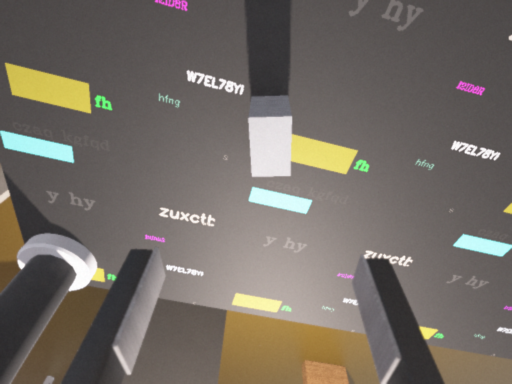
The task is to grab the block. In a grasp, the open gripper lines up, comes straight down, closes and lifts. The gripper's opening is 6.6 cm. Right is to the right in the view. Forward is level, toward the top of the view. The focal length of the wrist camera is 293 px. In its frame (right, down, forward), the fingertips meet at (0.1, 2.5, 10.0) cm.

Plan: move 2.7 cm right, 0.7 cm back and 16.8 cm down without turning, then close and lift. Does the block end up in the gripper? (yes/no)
no

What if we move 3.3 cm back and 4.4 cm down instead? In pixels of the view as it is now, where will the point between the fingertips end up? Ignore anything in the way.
(260, 243)

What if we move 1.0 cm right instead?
(289, 266)

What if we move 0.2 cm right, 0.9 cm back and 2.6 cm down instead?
(265, 233)

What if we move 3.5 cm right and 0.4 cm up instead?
(364, 277)
